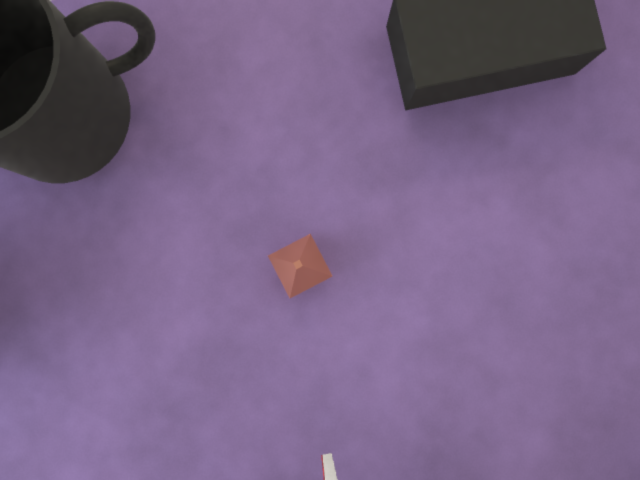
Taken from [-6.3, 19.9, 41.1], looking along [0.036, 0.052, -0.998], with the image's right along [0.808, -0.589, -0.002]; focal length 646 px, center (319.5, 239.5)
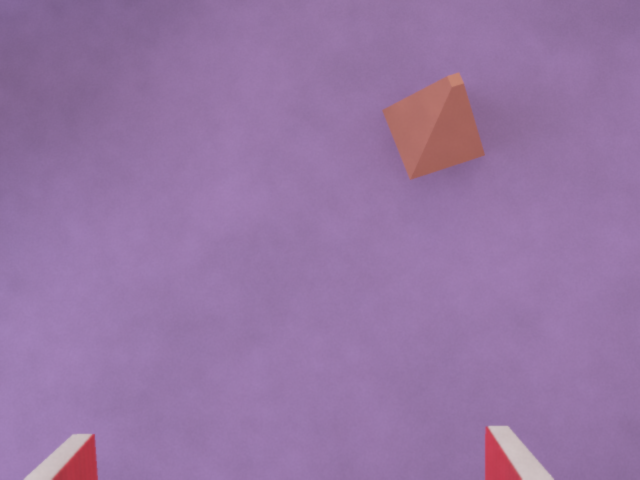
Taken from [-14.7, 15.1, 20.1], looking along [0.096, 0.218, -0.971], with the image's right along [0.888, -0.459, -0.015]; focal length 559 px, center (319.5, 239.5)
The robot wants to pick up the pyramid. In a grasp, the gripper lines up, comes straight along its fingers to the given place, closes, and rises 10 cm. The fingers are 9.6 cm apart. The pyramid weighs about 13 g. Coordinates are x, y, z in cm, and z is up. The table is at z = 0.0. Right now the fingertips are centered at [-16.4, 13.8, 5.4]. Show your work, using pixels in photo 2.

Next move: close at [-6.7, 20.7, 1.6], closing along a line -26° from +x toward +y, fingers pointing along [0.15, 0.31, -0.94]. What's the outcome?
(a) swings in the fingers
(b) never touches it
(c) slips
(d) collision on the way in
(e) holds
Open fingertips: [321, 131] and [591, 124]
Their height above the table: 1.6 cm
Way in: clear.
The fingers overlap it by 1.6 cm from their tips.
Width at the pads: 2.1 cm
Once gripped, the pads press on it about 25° from head-on.
Weight: about 13 g
Center of mass: [438, 119]
The pads can hold that.
Answer: e
